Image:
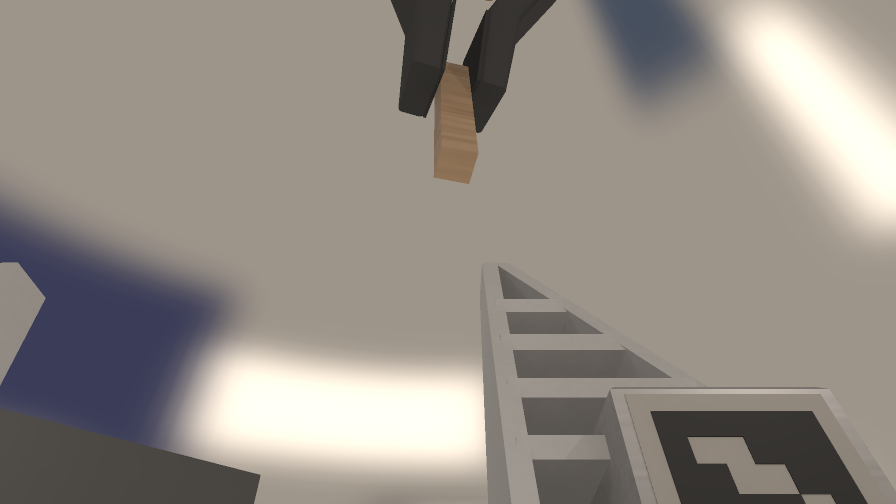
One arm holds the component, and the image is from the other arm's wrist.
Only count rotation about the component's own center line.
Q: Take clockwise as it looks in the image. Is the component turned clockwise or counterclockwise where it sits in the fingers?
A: Counterclockwise
